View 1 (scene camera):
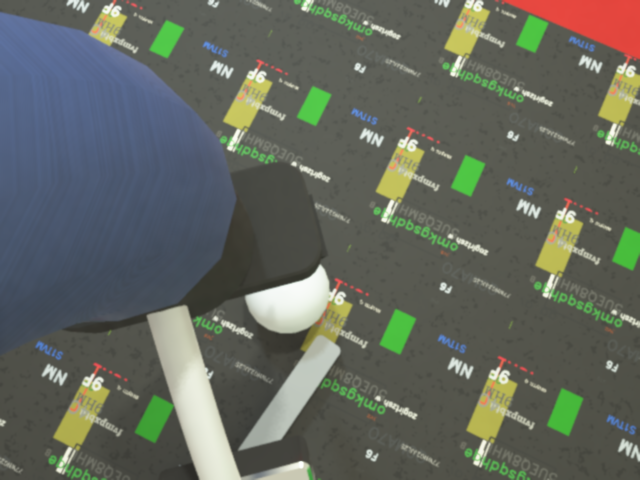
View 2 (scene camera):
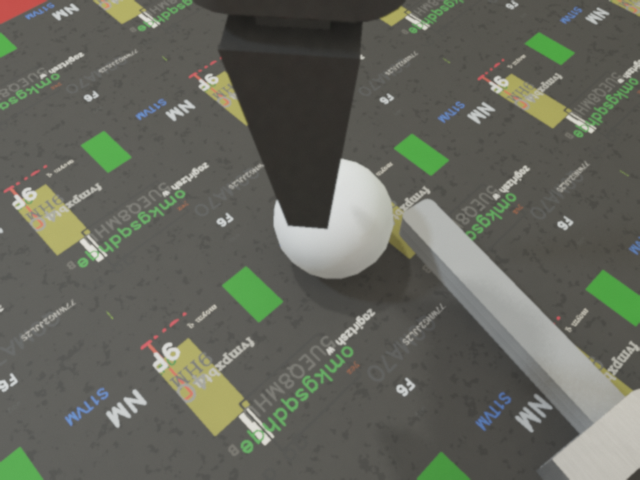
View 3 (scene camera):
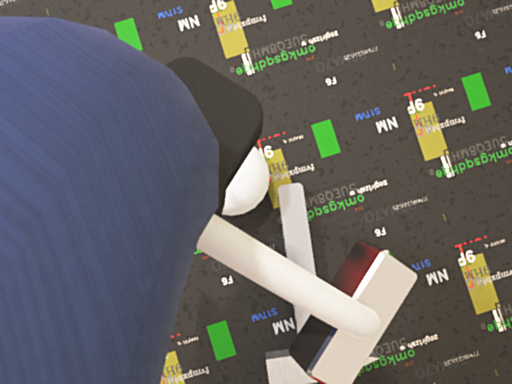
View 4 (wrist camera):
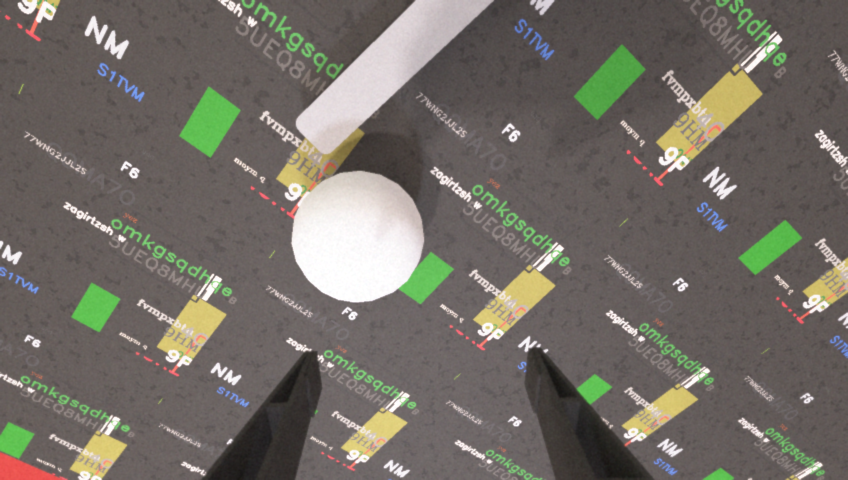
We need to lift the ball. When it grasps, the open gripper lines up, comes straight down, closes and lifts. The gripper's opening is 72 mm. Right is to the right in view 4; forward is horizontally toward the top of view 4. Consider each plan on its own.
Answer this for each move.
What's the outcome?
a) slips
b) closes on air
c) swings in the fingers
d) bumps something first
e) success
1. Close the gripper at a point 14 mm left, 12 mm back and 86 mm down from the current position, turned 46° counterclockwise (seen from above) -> a
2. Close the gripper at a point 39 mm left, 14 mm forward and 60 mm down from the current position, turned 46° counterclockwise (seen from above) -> b
